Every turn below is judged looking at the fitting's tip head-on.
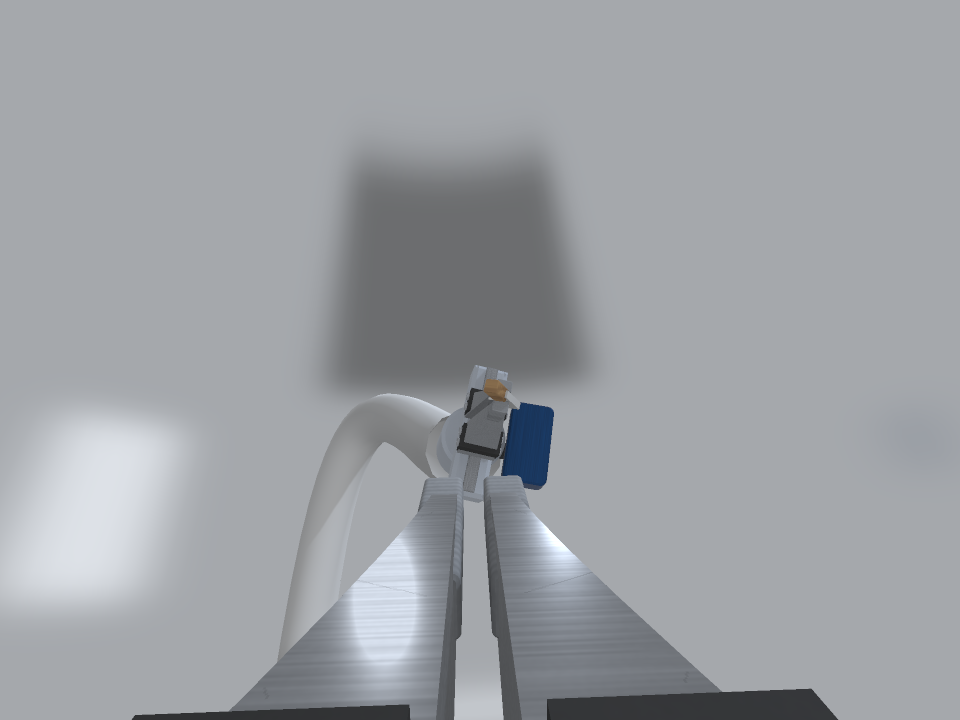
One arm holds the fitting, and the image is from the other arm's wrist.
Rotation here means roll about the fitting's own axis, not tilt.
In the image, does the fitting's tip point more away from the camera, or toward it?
toward
